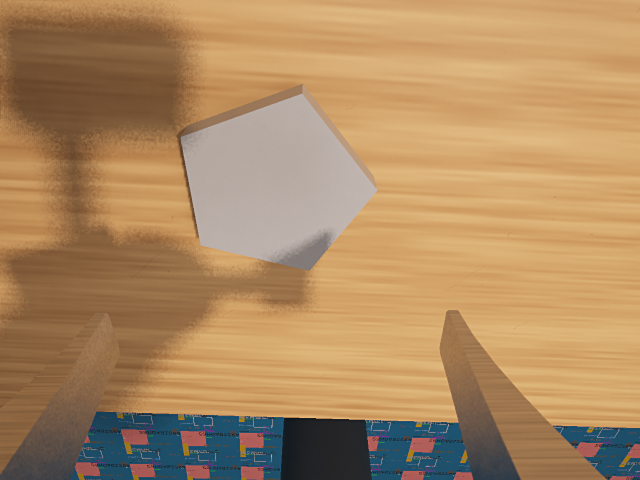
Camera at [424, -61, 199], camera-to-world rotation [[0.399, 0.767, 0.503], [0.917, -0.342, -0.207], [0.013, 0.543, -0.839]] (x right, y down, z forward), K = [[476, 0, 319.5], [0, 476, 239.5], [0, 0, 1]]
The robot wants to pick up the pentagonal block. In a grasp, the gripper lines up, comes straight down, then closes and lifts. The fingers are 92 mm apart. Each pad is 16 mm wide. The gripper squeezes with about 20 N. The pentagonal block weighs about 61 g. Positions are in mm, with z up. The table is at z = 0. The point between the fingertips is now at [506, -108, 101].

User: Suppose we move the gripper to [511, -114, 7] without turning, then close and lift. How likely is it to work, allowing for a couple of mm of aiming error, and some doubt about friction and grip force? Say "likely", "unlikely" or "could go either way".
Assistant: likely
